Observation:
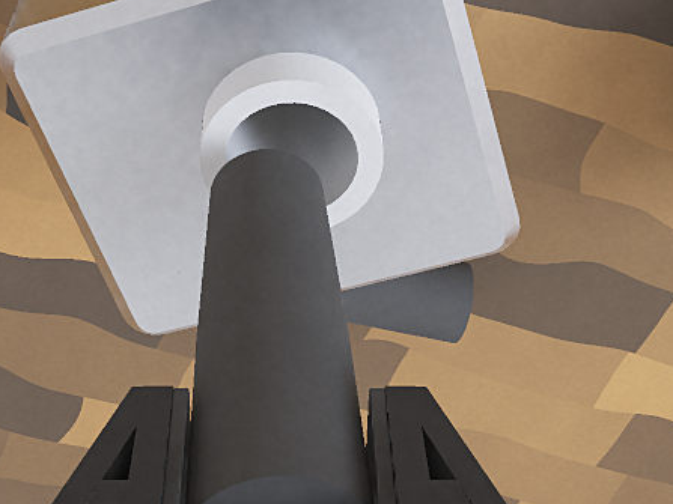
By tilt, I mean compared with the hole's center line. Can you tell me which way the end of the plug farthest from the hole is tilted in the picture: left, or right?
Right
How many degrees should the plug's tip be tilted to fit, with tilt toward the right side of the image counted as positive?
1.8°
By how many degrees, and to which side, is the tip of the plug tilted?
1.8° to the left
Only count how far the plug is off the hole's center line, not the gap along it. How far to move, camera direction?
1.7 mm toward the camera.
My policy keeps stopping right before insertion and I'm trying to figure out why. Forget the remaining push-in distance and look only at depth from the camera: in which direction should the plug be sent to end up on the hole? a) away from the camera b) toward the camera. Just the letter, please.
b
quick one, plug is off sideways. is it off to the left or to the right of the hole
to the left
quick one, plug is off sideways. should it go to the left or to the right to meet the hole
to the right
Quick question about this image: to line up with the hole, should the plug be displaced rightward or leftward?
It should be displaced rightward.
